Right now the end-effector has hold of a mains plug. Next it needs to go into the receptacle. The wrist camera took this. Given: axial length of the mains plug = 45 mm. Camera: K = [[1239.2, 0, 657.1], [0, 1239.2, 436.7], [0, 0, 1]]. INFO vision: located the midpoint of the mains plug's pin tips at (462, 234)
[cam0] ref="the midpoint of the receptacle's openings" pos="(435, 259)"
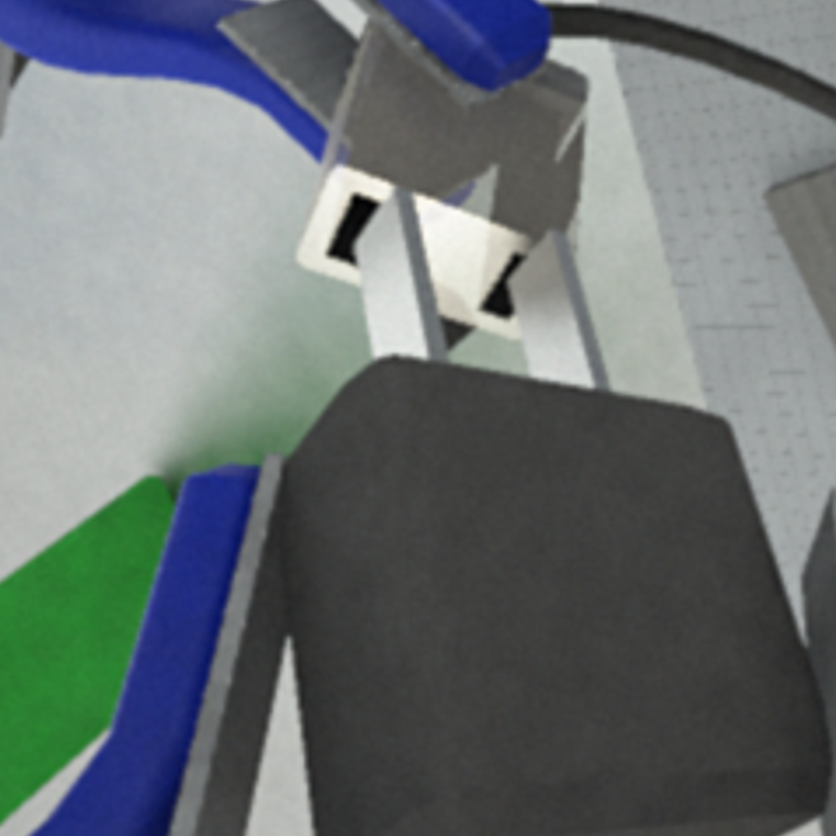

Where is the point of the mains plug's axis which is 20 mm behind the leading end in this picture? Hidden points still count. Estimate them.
(516, 469)
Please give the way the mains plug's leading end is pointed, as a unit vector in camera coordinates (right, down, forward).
[-0.25, -0.84, 0.48]
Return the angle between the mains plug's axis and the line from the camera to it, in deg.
50
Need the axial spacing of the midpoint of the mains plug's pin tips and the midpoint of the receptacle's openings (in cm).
0.3
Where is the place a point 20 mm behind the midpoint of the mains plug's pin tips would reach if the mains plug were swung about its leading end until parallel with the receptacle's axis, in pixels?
(427, 456)
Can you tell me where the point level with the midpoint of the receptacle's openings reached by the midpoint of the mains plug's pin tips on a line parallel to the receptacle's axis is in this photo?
(467, 206)
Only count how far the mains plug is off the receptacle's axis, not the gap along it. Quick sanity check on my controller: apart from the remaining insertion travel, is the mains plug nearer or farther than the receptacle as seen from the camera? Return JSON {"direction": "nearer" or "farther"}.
{"direction": "nearer"}
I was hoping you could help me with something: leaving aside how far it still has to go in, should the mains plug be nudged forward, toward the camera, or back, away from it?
back
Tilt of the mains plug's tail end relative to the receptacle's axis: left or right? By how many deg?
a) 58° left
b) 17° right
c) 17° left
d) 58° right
b
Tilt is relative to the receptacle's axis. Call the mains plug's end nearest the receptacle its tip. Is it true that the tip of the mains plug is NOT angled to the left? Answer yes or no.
no
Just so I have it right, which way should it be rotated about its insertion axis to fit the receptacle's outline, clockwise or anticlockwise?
Anticlockwise
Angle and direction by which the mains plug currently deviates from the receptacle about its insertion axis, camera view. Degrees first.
8° clockwise
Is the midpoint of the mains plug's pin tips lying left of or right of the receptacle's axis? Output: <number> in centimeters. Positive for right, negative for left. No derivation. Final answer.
+0.2
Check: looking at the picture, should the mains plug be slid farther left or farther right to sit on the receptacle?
Farther left
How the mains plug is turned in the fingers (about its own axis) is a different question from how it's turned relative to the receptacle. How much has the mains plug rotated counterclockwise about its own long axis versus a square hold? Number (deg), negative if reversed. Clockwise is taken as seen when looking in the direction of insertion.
-31
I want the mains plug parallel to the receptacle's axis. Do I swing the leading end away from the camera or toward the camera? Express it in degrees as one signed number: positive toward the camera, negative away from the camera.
-3
